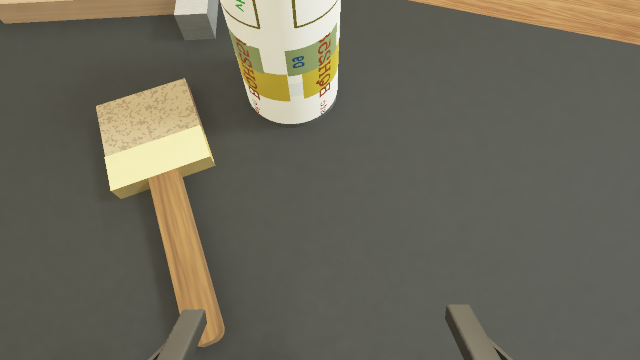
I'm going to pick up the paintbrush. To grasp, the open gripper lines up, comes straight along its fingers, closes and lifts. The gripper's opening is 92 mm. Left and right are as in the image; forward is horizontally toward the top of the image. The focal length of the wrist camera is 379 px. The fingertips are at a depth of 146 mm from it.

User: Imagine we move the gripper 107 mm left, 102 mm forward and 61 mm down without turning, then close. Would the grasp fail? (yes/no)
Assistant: no

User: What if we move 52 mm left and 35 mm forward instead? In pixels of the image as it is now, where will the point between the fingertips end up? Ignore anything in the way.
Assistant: (203, 228)

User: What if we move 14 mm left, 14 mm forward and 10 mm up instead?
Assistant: (288, 272)

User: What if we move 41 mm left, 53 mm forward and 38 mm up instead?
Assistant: (210, 146)

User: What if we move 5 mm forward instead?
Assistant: (325, 300)

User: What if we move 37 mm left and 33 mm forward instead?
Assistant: (238, 232)

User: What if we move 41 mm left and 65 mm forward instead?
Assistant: (236, 166)
